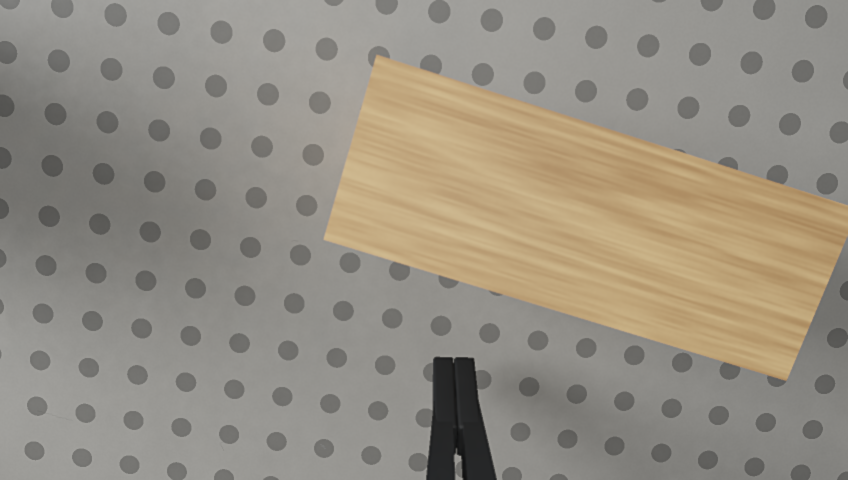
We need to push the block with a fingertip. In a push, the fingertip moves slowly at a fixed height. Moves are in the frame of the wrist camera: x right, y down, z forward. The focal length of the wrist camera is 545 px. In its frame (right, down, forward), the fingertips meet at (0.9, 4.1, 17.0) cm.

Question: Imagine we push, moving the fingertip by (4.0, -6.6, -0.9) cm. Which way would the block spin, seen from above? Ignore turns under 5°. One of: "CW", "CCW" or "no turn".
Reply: CCW

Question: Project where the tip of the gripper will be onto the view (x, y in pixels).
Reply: (590, 154)

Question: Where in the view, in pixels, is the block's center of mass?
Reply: (554, 211)

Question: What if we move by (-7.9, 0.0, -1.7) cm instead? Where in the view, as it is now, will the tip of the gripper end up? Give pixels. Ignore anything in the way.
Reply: (174, 385)

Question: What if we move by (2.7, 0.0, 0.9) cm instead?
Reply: (533, 364)

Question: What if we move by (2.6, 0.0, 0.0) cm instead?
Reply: (535, 370)

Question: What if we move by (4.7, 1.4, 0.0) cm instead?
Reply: (604, 414)
